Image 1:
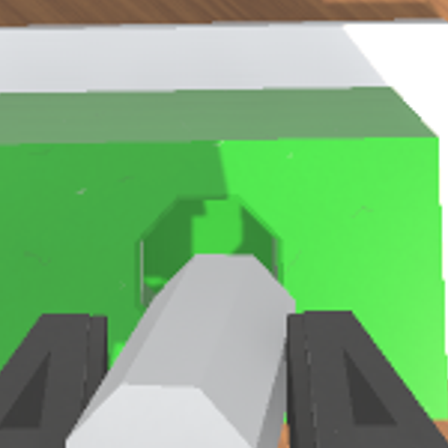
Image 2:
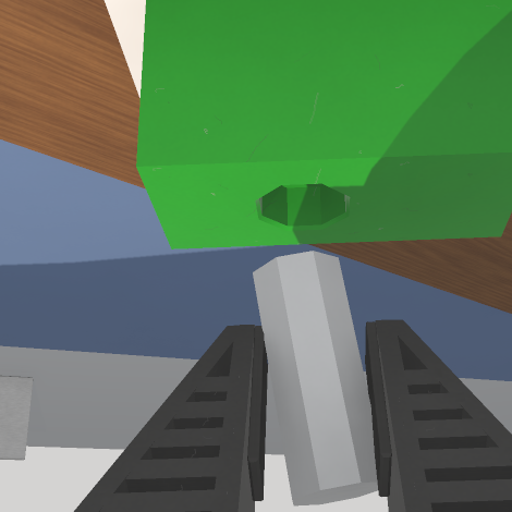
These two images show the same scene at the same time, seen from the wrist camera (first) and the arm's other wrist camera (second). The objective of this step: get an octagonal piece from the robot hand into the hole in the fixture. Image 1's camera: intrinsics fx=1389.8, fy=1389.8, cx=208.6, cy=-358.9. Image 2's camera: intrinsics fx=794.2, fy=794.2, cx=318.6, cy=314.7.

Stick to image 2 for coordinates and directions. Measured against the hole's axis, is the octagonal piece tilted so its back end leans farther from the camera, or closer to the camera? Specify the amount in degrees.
0°
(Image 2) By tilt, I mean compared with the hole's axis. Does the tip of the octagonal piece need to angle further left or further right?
Further right
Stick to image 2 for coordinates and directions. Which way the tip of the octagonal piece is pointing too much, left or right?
It points too much to the left.
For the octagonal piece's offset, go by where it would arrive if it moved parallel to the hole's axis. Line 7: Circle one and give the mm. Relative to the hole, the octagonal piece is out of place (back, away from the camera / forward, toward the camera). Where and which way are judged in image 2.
Forward, toward the camera, 1.9 mm
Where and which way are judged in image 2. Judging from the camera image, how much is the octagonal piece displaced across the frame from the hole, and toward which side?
1.6 mm toward the left
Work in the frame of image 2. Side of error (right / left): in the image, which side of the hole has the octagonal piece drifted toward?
Left
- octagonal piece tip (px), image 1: x=225, y=330
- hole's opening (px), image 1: x=209, y=273
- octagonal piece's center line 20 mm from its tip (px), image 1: x=196, y=400
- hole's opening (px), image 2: x=303, y=208
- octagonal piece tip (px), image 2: x=296, y=272
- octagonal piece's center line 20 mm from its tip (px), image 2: x=317, y=380
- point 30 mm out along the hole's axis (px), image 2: x=308, y=364
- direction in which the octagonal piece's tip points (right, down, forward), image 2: [-0.19, -0.91, 0.36]
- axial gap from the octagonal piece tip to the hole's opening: 1.37 cm
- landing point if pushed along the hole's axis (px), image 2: x=294, y=203
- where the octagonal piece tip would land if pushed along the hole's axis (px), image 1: x=222, y=291
